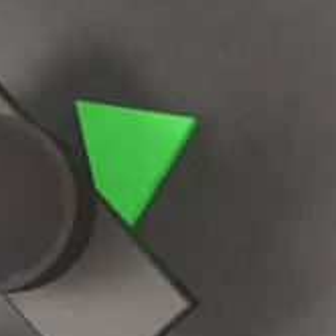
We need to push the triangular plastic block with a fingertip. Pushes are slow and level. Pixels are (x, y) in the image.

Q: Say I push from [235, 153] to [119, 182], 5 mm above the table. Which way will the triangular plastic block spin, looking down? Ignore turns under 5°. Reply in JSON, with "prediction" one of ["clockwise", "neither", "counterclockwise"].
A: {"prediction": "clockwise"}
